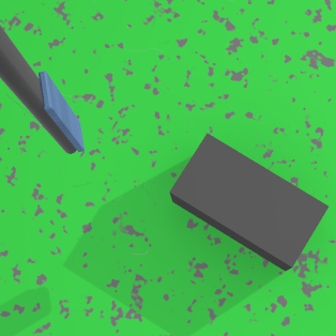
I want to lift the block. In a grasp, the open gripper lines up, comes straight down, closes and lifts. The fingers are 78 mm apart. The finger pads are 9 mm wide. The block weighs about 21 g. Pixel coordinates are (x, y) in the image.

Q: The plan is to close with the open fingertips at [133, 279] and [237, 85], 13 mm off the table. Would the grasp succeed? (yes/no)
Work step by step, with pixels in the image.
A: Way in: clear.
The fingers overlap it by 7 mm from their tips.
Width at the pads: 24 mm
Once gripped, the pads press on it head-on.
Weight: about 21 g
Center of mass: [247, 204], 22 mm horizontally from the middle of where it's gripped
The pads can hold that.
Answer: yes
